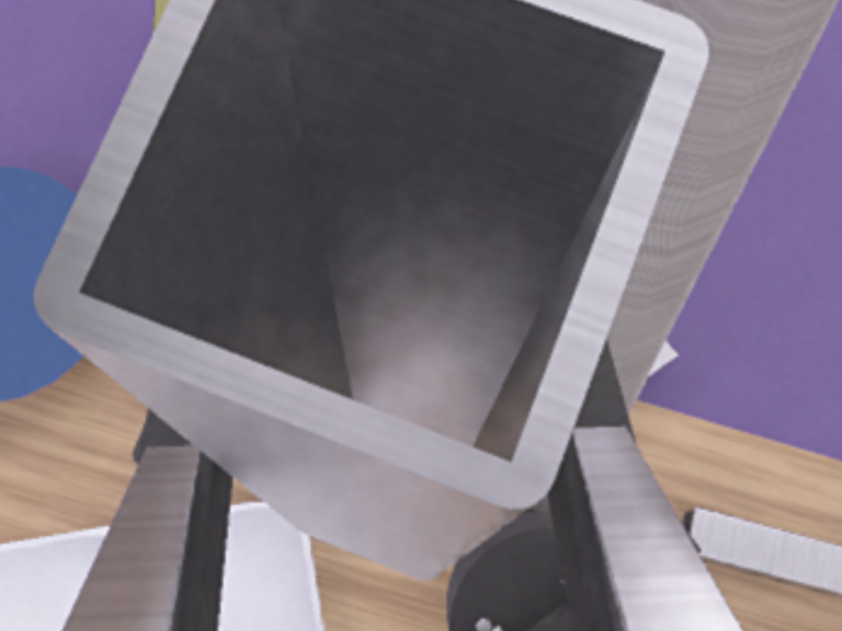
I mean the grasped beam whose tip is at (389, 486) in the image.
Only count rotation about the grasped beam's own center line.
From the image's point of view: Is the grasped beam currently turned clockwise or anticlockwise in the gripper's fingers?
clockwise
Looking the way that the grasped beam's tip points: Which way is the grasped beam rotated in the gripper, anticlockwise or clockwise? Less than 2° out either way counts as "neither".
clockwise
